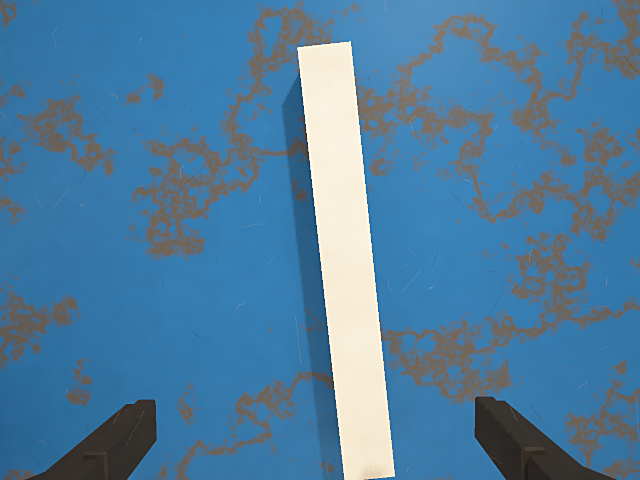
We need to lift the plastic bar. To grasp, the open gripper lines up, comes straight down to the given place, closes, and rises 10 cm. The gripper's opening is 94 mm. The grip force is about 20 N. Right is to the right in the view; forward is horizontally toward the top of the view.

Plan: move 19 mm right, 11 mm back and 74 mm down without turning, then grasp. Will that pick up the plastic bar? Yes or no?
Yes
